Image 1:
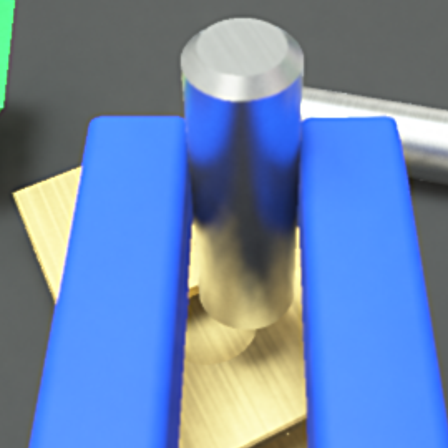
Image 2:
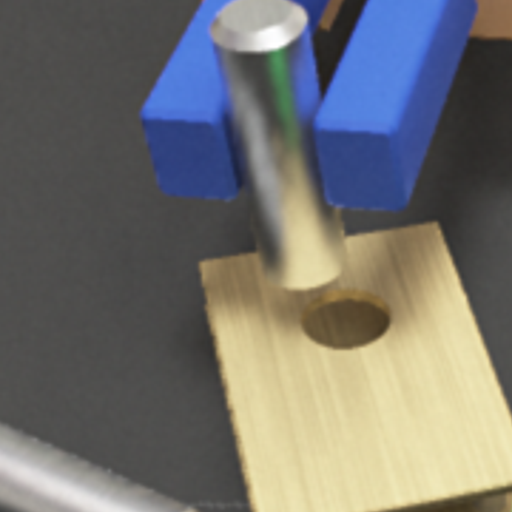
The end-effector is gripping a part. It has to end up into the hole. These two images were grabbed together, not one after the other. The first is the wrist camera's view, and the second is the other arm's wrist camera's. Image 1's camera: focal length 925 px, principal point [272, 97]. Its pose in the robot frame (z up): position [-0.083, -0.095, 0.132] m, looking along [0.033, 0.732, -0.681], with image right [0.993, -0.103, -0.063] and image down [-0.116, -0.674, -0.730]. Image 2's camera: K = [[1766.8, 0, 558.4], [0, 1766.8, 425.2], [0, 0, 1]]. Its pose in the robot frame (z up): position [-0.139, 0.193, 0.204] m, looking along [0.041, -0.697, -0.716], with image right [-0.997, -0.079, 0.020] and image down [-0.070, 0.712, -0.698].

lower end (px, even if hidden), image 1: [247, 295]
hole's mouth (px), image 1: [210, 321]
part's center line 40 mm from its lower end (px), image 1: [242, 91]
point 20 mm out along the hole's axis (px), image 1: [194, 239]
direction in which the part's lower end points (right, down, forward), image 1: [-0.01, 0.73, 0.68]
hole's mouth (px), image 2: [346, 318]
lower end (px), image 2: [306, 269]
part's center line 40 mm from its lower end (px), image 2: [263, 53]
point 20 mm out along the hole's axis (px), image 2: [337, 221]
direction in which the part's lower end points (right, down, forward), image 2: [0.05, 0.70, 0.71]
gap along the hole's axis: 8.2 mm
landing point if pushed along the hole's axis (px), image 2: [310, 308]
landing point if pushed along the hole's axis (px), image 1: [251, 327]
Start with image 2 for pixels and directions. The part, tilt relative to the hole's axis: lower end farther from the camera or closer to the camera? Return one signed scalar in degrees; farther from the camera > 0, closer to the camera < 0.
-1
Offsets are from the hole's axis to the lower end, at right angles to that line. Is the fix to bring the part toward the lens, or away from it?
Toward the lens, 3.3 mm.
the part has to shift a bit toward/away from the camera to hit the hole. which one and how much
toward, 3.3 mm
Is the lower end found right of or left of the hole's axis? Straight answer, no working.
left
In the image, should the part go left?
No
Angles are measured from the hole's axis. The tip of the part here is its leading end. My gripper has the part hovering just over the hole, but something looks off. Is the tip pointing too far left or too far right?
Too far right.
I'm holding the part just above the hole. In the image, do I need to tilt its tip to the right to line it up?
No
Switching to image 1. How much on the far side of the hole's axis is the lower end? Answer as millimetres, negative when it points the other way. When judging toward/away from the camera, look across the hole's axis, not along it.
-2.4
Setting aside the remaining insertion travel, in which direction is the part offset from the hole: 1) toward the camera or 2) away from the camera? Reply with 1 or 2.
1
